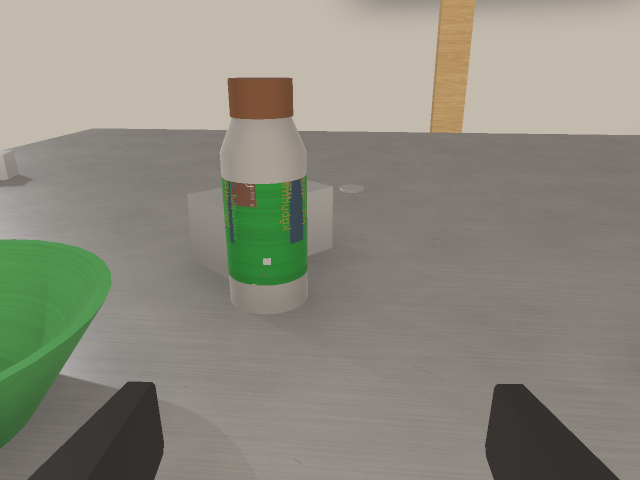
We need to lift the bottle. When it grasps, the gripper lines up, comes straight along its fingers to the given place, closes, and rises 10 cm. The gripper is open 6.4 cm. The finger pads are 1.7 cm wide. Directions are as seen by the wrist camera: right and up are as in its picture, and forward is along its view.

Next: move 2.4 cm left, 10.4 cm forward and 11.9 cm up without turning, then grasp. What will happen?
The fingers miss it, and close on air.

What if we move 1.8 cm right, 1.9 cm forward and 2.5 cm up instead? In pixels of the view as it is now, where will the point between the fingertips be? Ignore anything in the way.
(400, 277)
